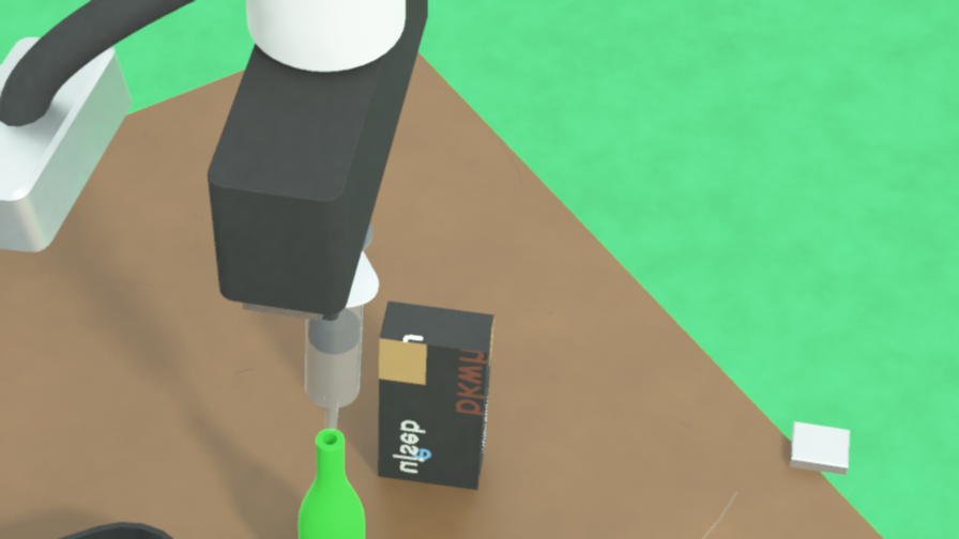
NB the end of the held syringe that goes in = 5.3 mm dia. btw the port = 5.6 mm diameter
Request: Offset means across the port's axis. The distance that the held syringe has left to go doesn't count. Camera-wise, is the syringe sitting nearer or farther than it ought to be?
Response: farther

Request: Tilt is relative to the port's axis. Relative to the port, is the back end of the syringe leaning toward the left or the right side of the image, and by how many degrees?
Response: Toward the right side, 2 degrees

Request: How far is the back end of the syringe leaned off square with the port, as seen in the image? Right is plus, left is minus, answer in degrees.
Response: 2°

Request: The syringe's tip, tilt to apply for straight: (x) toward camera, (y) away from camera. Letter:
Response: y
